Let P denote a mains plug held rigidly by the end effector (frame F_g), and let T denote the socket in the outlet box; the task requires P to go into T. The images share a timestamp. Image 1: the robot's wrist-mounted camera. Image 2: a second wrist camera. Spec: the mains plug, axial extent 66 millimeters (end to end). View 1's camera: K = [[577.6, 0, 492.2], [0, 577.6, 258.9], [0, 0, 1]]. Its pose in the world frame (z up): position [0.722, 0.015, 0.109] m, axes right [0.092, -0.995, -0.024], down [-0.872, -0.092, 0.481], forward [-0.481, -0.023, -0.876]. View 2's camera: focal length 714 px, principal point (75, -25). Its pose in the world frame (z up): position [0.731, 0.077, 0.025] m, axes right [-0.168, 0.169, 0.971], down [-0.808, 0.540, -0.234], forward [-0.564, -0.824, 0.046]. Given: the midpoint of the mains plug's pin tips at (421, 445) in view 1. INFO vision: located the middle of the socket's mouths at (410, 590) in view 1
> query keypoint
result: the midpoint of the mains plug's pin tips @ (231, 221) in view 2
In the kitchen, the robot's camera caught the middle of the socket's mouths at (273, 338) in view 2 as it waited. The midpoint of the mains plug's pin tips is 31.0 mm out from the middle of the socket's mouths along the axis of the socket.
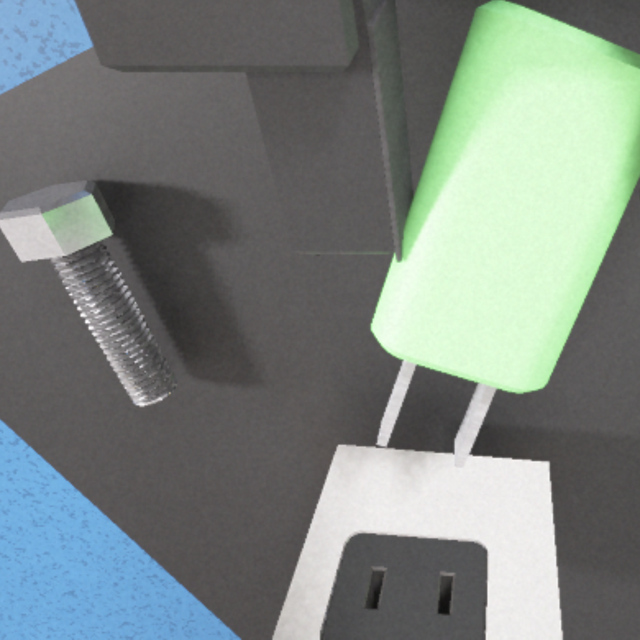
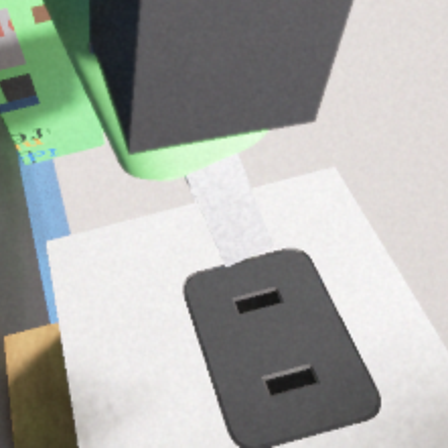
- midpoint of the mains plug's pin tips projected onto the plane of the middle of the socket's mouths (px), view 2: (240, 345)
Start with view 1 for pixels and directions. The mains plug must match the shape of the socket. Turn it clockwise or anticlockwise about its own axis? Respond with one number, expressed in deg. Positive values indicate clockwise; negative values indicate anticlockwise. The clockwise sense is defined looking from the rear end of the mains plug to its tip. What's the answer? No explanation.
1.9
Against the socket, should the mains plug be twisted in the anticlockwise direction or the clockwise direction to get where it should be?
clockwise
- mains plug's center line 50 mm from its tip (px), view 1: (533, 154)
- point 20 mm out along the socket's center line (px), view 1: (413, 517)
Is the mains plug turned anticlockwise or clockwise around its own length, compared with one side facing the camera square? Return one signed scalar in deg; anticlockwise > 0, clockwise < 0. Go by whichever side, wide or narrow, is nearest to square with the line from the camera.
9.4
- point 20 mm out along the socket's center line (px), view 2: (271, 262)
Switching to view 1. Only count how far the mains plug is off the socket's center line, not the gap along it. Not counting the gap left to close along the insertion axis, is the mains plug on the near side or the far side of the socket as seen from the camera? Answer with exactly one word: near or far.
far
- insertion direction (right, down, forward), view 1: [-0.09, 0.87, 0.48]
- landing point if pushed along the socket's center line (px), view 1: (415, 563)
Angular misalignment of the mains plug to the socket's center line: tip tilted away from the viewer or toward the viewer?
toward
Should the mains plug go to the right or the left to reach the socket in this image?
The left
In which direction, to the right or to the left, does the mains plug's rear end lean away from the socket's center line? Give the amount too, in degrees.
right, 15.9 degrees
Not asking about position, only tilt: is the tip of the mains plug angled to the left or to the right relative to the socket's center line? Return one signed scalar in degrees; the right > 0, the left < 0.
-15.9
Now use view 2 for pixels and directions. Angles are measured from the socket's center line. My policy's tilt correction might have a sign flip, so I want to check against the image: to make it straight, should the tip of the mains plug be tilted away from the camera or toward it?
The tip should be tilted away from the camera.
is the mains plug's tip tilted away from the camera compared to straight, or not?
no
